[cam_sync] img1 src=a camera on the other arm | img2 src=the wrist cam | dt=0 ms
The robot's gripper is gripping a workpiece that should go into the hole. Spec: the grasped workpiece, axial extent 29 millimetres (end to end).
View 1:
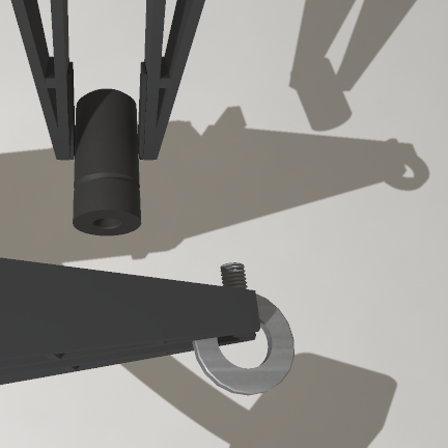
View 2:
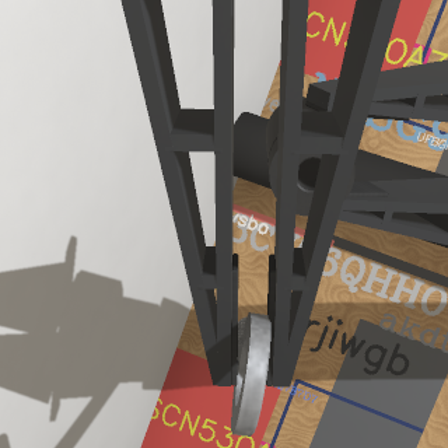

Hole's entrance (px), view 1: [107, 223]
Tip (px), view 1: [232, 266]
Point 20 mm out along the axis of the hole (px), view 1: [107, 307]
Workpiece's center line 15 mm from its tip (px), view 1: [240, 328]
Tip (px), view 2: [249, 328]
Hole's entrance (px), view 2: [312, 175]
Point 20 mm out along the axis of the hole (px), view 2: [321, 208]
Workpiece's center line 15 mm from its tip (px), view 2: [250, 366]
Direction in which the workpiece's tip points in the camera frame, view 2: [-0.01, -0.53, 0.85]
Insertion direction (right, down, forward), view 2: [-0.01, -0.52, 0.85]
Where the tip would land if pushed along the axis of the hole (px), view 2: [249, 310]
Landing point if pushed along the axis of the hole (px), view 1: [227, 234]

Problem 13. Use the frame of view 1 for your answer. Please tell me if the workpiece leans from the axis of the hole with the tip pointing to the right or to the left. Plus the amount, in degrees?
Left, 1 degree

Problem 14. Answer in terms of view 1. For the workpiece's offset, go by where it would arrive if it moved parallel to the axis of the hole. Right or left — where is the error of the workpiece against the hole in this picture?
Right

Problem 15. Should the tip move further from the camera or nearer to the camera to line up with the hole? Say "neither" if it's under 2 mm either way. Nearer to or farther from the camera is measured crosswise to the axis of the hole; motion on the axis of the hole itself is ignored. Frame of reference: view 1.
Nearer

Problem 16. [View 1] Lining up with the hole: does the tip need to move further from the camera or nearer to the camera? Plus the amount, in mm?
Nearer, 11.2 mm

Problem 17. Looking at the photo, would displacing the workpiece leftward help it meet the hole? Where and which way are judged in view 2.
No

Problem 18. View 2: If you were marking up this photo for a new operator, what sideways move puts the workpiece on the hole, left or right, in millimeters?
Right, 15.5 mm
